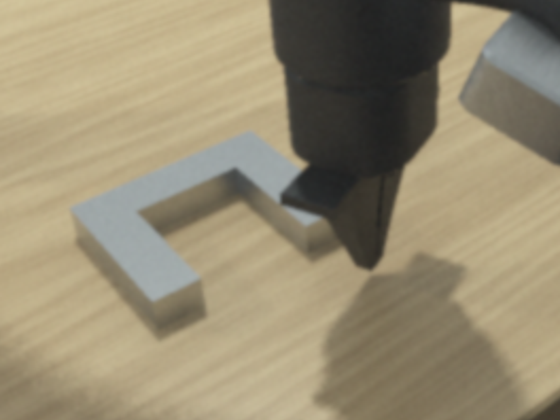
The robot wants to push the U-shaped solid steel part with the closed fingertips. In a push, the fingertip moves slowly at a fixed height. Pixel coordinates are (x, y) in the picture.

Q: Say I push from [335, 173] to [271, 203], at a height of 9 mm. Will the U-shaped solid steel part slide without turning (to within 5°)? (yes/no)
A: no

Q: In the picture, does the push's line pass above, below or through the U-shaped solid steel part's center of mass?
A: Below it

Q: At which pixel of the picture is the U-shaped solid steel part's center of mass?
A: [200, 213]
